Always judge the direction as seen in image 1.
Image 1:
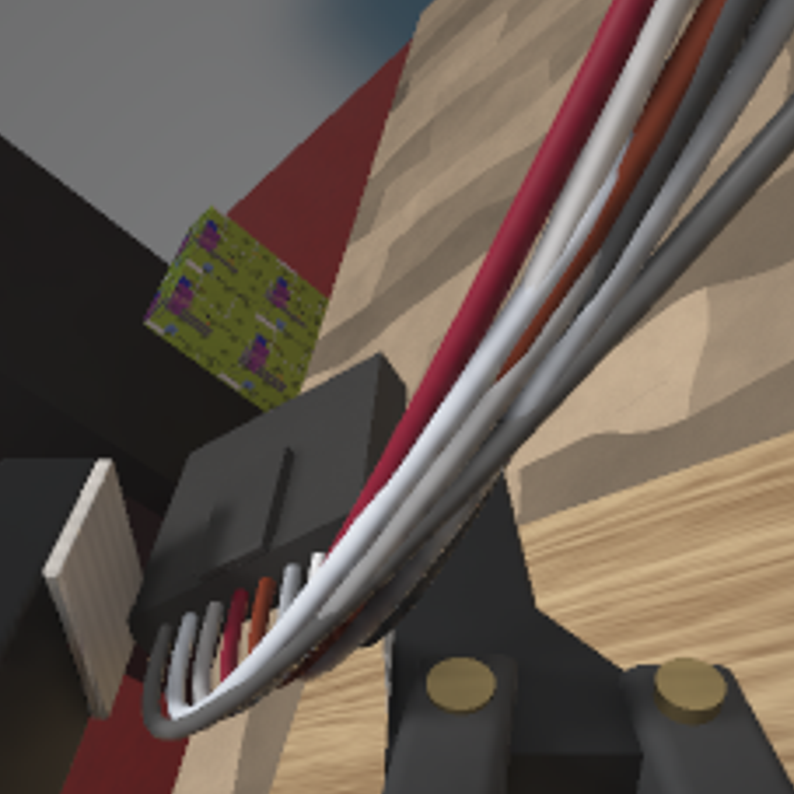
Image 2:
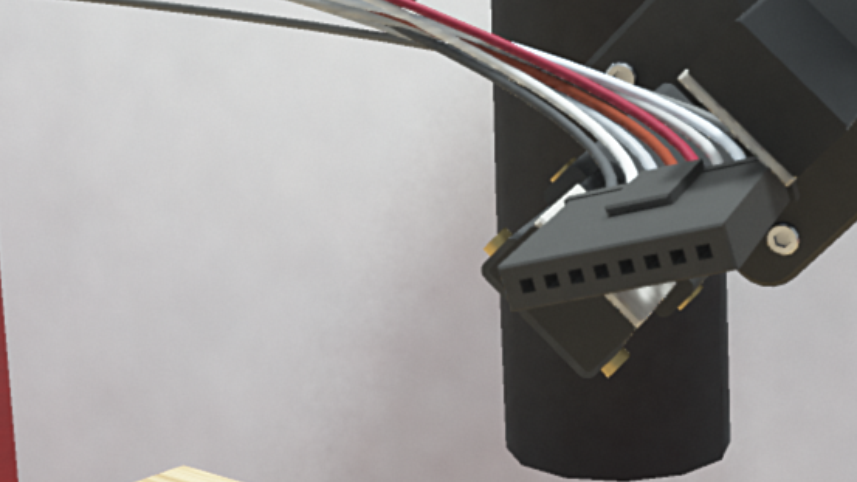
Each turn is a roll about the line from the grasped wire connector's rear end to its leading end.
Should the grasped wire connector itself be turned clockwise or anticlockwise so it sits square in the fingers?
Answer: Clockwise
